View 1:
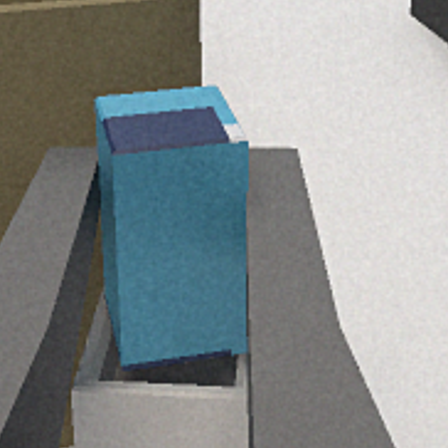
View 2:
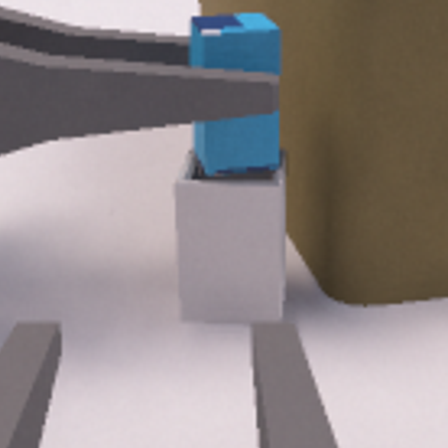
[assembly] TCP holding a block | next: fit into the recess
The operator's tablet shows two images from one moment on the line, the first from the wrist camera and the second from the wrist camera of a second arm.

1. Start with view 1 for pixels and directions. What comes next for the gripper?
Turn the block 18 degrees clockwise, as seen from its rear end. Then guide it straight in.

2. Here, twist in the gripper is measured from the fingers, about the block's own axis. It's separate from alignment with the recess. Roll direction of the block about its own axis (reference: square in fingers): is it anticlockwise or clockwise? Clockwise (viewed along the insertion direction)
Anticlockwise

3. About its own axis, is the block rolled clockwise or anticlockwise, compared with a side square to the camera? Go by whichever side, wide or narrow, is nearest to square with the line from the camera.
Anticlockwise
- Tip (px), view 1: (174, 327)
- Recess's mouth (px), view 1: (174, 335)
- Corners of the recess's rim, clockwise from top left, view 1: (120, 295), (243, 300), (234, 381), (97, 374)
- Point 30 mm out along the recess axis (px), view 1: (168, 104)
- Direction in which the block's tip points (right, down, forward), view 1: [0.01, 0.93, 0.37]
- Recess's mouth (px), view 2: (232, 165)
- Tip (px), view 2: (234, 161)
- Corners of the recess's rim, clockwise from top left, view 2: (199, 151), (273, 152), (268, 179), (188, 178)
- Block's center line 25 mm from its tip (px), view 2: (233, 35)
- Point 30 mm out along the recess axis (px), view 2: (229, 13)
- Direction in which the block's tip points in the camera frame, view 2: [0.03, 0.91, 0.42]
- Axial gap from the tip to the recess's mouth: 0.0009 m
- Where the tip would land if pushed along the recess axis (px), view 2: (234, 165)
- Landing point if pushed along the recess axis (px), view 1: (174, 333)
